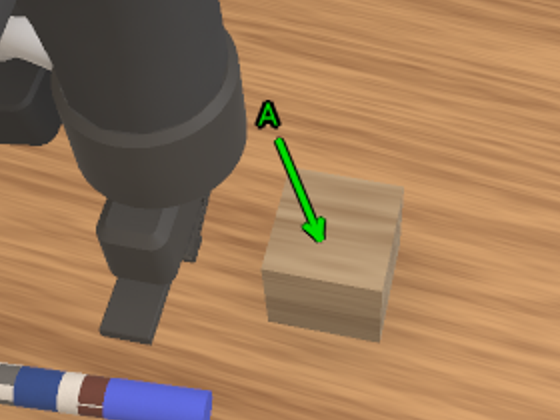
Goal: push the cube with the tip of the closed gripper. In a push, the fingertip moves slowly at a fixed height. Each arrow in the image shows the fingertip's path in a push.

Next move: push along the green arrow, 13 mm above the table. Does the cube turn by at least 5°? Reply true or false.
true
